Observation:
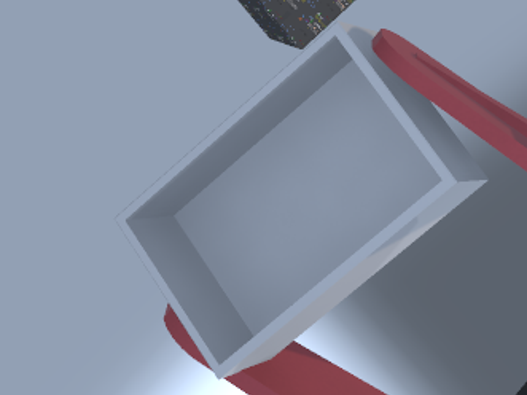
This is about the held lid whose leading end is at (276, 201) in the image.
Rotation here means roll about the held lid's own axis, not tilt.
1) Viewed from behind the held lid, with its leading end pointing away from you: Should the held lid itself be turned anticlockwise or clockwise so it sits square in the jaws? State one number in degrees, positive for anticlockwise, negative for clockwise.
-11.5
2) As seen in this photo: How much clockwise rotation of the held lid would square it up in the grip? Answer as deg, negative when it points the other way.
-11.5
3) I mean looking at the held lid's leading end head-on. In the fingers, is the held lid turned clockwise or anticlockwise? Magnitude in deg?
clockwise, 11.5°
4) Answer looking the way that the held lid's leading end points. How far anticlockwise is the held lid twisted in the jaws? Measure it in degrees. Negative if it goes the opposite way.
11.5
